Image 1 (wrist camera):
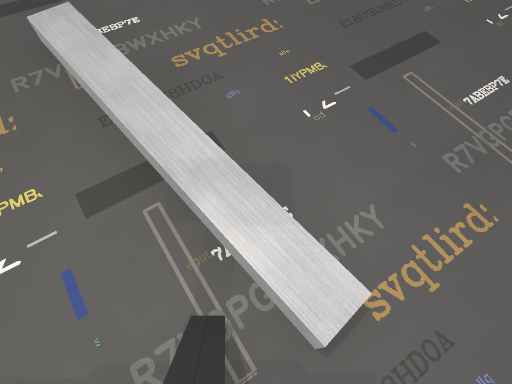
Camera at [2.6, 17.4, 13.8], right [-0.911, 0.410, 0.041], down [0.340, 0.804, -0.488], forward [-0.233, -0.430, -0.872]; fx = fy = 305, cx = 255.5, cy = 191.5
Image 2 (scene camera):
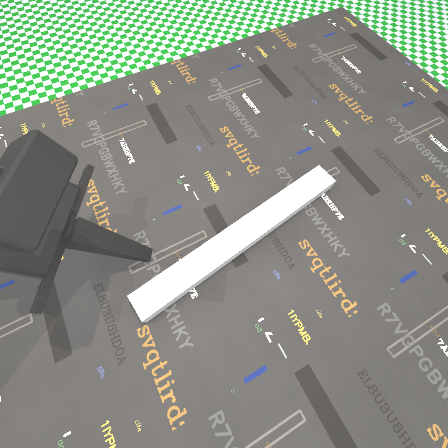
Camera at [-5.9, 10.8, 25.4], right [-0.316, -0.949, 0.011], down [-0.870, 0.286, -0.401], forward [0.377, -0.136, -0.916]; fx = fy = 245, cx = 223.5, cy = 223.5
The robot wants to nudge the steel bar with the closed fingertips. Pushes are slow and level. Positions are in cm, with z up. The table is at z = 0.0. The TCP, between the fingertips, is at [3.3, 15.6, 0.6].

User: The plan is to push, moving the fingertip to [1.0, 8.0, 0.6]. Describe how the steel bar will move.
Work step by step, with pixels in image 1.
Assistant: The push goes from [208, 322] to [200, 159].
In image 1, it goes mostly up.
The center of mass is at [161, 132].
The push's line passes right of the center of mass.
Pushing up, right of the center of mass, turns it counterclockwise.
Answer: It slides, and turns counterclockwise by about 10° (seen from above).
